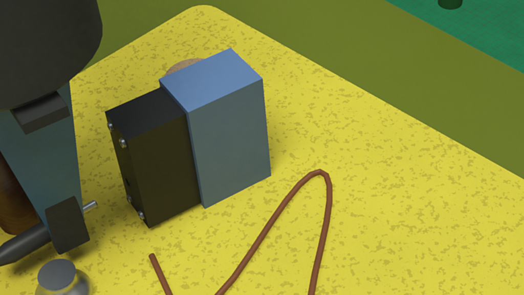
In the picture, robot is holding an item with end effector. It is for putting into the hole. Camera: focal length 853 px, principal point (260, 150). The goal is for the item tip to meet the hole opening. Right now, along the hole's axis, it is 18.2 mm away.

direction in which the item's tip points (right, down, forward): [0.79, -0.48, 0.38]
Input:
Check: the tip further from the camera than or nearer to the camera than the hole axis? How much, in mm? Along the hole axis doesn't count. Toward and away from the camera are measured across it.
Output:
Can't tell exactly from this view: probably between 5.0 mm nearer and 6.0 mm further. A closer look or another angle would help.
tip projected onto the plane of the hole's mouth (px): (128, 186)
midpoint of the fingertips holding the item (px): (64, 230)
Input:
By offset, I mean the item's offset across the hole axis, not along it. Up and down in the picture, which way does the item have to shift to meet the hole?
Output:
Up
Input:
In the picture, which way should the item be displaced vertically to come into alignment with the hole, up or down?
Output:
Up
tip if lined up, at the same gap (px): (94, 197)
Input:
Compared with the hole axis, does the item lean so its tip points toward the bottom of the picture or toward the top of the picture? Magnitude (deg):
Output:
up, 4°
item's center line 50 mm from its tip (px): (4, 255)
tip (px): (96, 202)
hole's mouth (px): (127, 182)
